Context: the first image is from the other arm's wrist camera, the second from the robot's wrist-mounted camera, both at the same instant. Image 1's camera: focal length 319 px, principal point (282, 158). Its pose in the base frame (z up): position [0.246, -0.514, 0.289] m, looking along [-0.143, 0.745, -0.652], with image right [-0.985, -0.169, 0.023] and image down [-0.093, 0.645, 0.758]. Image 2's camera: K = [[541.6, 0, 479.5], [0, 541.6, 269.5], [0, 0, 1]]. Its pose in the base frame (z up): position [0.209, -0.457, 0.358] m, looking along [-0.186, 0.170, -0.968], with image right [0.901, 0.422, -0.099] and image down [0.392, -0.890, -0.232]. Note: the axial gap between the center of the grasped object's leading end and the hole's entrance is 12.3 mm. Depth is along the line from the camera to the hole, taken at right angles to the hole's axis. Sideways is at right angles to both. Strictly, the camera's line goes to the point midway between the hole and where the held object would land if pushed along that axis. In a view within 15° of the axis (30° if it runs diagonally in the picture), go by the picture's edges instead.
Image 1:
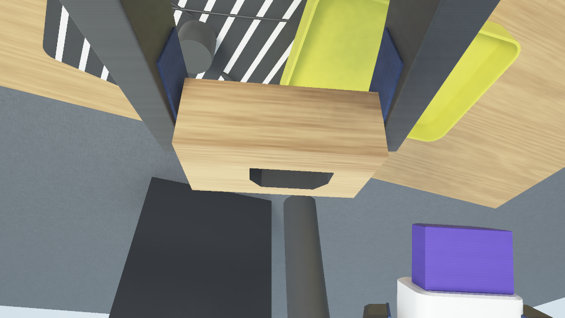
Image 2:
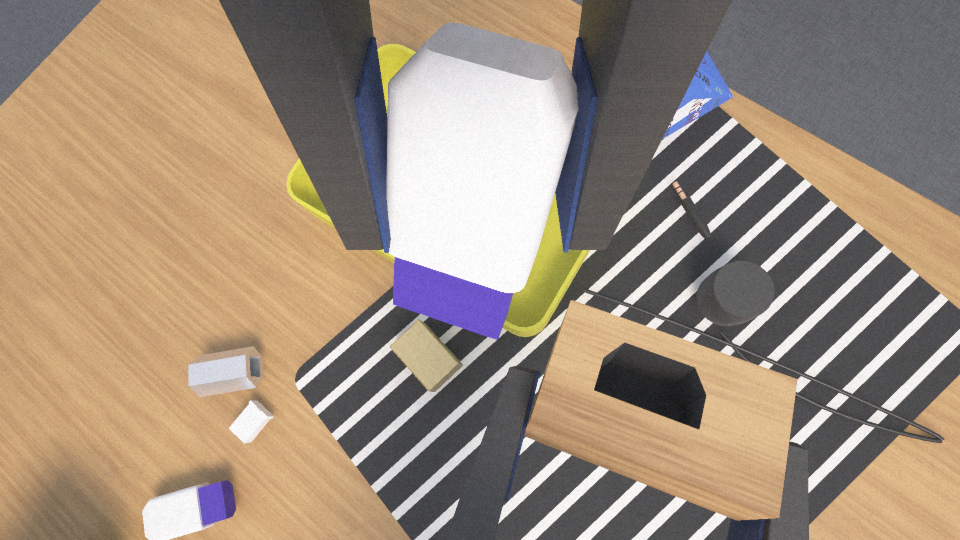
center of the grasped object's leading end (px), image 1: (454, 226)
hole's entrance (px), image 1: (289, 179)
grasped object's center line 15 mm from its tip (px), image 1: (455, 283)
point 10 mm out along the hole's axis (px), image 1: (289, 213)
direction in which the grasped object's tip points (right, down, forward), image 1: [0.06, -0.99, 0.12]
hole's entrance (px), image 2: (652, 381)
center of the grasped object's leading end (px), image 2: (454, 301)
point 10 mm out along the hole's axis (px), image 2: (667, 369)
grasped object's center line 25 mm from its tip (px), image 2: (469, 208)
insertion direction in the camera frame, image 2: [-0.01, 0.44, 0.90]
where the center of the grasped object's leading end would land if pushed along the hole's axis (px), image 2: (456, 322)
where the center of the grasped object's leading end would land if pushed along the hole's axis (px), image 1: (445, 184)
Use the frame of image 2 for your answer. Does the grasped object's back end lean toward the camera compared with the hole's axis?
no
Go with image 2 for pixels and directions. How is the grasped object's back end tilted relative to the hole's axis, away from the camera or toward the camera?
away
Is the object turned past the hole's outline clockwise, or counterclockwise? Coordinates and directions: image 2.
counterclockwise
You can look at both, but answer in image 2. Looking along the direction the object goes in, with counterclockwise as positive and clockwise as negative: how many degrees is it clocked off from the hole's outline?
2.3°
